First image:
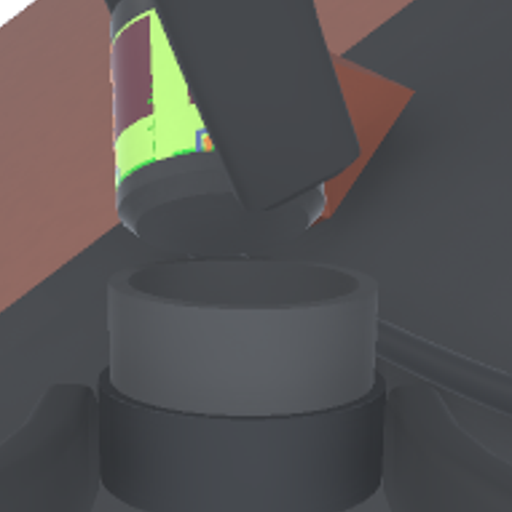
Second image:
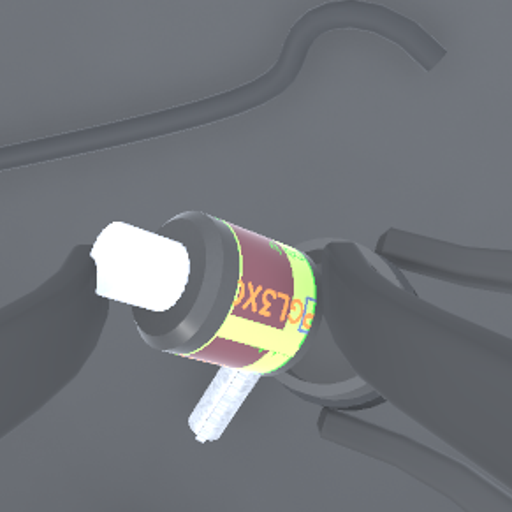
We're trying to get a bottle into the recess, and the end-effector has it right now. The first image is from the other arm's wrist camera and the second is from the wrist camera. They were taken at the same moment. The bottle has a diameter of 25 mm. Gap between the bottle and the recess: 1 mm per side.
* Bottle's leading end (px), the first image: x=222, y=226
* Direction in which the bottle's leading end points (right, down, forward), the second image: [0.75, 0.26, 0.61]
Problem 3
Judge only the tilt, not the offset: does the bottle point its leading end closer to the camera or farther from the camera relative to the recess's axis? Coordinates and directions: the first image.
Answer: Closer
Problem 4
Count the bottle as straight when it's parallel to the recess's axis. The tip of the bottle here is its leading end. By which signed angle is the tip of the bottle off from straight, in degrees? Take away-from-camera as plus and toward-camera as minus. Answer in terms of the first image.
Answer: -29.5°
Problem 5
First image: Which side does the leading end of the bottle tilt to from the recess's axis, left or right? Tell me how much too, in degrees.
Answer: 3.6° right
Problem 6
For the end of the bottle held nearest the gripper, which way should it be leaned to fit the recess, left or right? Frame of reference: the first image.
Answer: right
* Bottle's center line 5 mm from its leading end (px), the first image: x=220, y=187
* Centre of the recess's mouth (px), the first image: x=243, y=280
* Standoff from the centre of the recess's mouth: 5.3 mm
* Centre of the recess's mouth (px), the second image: x=324, y=315
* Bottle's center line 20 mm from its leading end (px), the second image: x=203, y=288
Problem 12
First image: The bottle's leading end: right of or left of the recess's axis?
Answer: Left
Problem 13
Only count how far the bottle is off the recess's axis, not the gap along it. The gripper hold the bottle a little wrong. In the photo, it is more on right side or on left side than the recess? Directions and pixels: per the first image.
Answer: Left side
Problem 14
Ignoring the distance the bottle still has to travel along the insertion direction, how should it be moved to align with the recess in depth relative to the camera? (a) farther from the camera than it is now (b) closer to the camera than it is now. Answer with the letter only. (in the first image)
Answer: b
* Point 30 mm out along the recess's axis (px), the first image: x=247, y=9
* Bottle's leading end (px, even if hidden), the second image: x=282, y=313
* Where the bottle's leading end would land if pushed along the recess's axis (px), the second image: x=290, y=318
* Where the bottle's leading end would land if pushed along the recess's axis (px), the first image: x=222, y=270
